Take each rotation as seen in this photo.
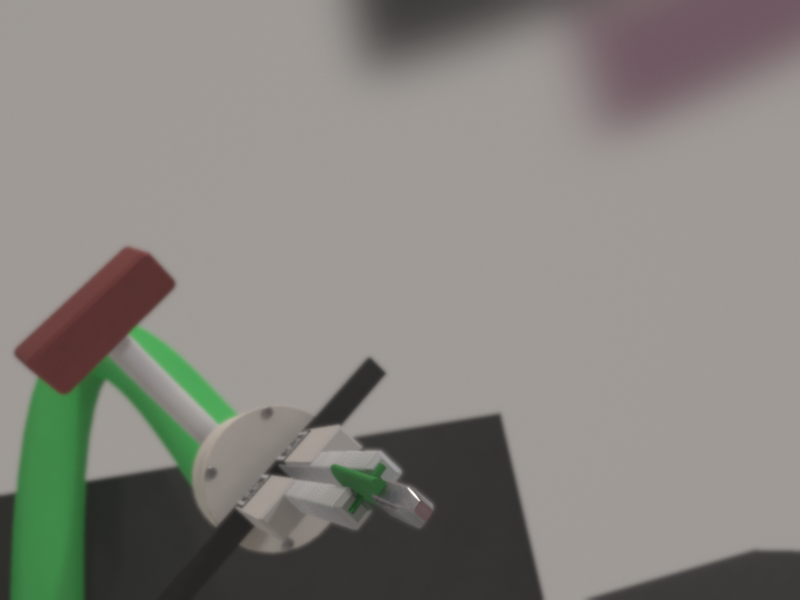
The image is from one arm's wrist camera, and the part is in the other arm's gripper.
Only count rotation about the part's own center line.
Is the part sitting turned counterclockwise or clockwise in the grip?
Counterclockwise
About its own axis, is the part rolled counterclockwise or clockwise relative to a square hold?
Counterclockwise
